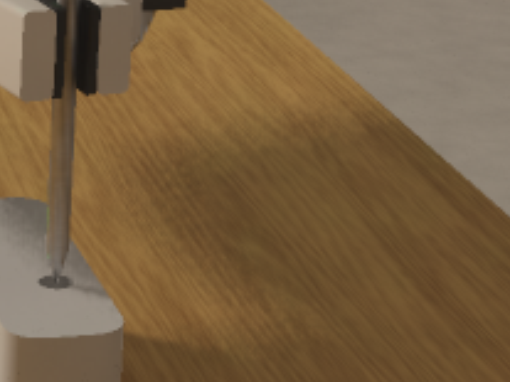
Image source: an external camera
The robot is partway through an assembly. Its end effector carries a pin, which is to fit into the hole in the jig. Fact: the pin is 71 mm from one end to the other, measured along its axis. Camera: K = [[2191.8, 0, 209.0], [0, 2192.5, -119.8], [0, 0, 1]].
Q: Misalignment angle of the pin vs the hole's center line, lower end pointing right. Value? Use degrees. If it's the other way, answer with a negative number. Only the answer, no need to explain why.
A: 0
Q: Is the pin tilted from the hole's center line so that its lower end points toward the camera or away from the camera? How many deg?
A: 0 deg
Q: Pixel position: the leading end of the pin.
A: [56, 281]
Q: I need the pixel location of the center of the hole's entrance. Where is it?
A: [56, 282]
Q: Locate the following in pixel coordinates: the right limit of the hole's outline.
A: [74, 282]
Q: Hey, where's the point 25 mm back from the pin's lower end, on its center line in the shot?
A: [60, 174]
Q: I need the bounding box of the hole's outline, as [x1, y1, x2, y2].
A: [38, 275, 74, 289]
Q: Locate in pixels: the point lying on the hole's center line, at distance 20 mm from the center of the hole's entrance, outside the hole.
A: [60, 196]
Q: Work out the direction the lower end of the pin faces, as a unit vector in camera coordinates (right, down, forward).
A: [-0.06, 0.98, 0.20]
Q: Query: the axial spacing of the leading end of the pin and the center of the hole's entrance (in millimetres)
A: 0.2 mm
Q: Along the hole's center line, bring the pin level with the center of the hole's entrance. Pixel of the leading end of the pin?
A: [55, 282]
